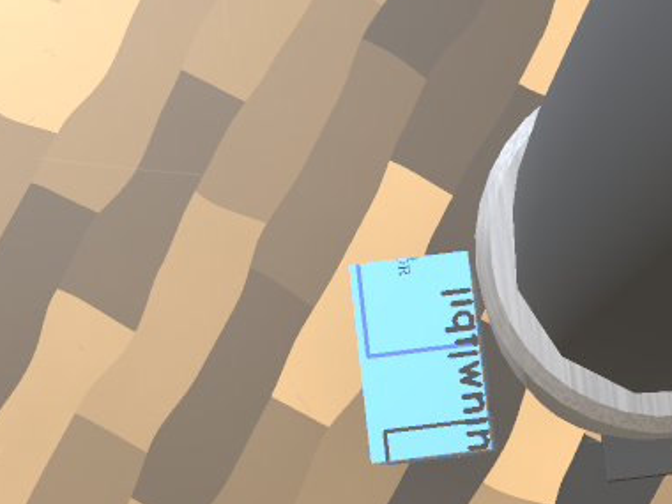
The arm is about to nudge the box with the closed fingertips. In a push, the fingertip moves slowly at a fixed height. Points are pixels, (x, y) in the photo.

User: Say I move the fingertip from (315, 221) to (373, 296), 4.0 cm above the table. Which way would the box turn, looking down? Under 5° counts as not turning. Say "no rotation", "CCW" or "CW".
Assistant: no rotation
